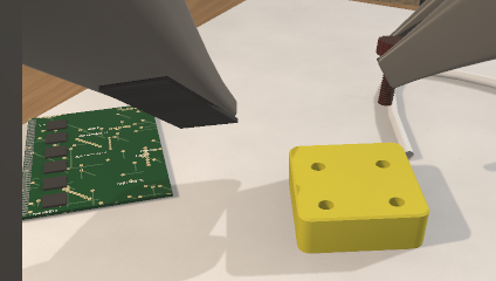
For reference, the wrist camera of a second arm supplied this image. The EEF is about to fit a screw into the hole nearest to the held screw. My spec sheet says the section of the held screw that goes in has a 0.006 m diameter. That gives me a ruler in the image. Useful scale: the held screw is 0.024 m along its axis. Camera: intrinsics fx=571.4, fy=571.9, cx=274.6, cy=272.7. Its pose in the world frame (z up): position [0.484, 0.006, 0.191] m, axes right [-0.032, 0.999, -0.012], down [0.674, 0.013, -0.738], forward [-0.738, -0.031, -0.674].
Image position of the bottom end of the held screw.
x=384, y=103

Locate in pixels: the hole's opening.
x=382, y=164

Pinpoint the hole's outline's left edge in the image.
x=375, y=163

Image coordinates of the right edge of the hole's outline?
x=390, y=164

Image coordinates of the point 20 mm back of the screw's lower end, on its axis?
x=395, y=51

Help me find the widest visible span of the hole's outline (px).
15 px

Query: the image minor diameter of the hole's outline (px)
8 px

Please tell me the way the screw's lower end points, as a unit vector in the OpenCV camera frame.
[-0.09, 0.80, 0.59]

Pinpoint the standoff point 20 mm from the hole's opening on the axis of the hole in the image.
x=388, y=120

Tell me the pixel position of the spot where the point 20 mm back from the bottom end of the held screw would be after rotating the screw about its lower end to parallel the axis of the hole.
x=391, y=53

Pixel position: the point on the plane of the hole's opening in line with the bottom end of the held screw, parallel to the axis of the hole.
x=377, y=159

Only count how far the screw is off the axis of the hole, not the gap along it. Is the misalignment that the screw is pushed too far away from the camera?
Yes

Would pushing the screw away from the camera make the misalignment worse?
Yes

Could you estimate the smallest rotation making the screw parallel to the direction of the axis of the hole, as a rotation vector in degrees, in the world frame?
[6, 6, 0]

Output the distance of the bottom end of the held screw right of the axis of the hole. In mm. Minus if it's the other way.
-2

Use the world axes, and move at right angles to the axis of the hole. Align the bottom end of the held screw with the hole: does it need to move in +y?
yes

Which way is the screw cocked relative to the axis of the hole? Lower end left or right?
left

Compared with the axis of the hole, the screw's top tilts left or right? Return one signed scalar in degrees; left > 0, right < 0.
-4

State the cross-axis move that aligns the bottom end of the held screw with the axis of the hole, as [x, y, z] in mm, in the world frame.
[3.9, 1.8, 0.0]

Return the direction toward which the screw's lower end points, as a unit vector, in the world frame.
[0.11, -0.10, -0.99]

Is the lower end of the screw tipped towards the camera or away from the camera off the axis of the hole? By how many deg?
towards, 7°
